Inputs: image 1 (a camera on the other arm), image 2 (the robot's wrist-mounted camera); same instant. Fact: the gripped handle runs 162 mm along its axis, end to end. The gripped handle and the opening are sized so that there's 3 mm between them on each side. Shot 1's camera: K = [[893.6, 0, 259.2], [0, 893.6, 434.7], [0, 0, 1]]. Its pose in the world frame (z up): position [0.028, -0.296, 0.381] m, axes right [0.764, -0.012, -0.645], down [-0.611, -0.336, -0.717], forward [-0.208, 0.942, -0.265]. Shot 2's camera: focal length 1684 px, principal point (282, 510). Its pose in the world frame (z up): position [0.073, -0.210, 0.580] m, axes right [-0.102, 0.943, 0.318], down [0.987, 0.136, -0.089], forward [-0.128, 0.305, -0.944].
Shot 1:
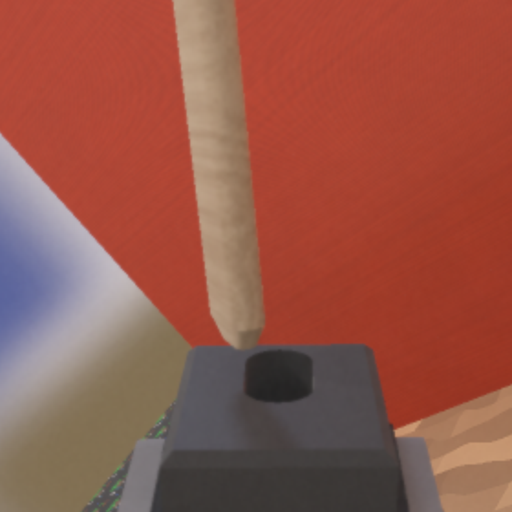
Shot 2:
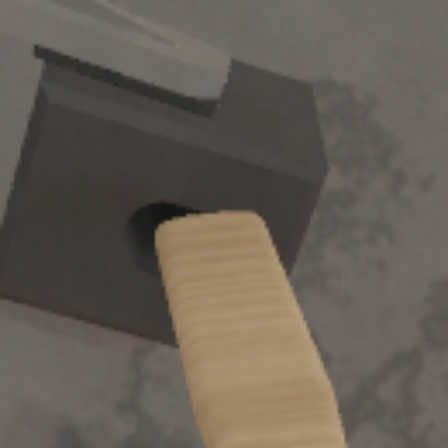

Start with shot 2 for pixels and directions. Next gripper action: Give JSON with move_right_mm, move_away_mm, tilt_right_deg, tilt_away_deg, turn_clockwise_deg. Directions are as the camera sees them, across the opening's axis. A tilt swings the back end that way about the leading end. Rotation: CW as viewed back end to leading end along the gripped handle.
{"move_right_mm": -1.7, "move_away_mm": 6.1, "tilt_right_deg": -6, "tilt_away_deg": 3, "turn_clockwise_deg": 22}
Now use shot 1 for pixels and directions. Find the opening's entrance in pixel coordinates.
(279, 374)
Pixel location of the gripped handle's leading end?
(239, 341)
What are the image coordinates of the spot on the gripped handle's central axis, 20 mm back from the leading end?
(226, 218)
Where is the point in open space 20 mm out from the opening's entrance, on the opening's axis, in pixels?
(277, 257)
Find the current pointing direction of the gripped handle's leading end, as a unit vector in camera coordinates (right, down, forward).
[0.09, 0.91, 0.39]
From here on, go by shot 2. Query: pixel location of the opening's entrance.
(195, 249)
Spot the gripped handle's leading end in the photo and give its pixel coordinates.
(207, 225)
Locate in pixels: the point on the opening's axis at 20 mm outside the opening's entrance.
(195, 306)
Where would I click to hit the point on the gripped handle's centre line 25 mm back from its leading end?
(227, 290)
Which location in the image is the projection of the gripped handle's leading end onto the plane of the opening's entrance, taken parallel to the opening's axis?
(206, 209)
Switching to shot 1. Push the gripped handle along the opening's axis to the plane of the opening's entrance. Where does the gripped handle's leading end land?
(241, 375)
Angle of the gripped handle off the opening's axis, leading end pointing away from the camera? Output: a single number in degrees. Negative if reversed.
-5
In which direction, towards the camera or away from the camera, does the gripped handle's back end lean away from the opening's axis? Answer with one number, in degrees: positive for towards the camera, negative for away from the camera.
-5
